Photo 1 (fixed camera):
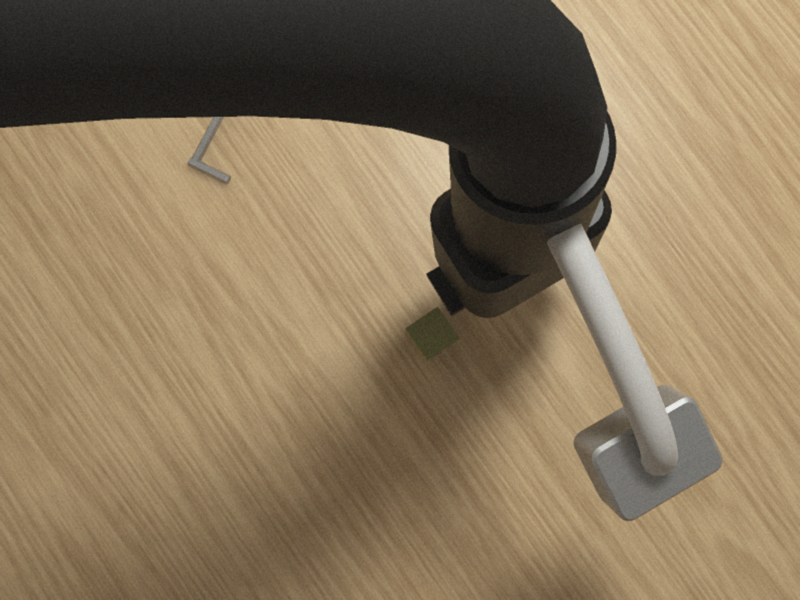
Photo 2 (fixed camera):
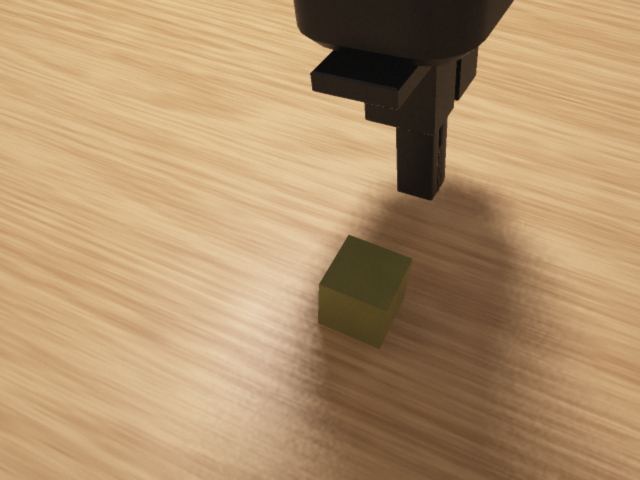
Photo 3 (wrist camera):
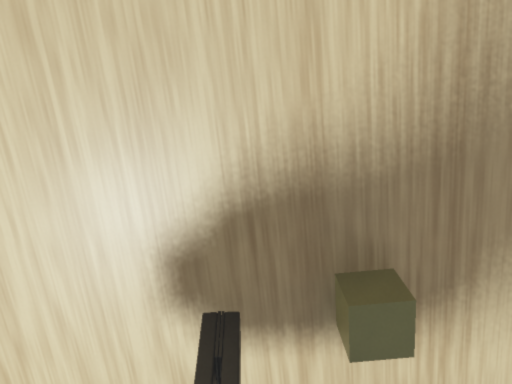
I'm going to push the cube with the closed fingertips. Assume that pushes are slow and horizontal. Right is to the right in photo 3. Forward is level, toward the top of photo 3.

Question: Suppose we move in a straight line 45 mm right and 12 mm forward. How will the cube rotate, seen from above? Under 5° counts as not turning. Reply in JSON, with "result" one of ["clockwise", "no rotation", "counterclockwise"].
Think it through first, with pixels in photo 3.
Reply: The push goes from (222, 325) to (355, 293).
In photo 3, it goes mostly right.
The center of mass is at (372, 313).
The push's line passes above the center of mass.
Pushing right, above the center of mass, turns it clockwise.
Answer: {"result": "clockwise"}
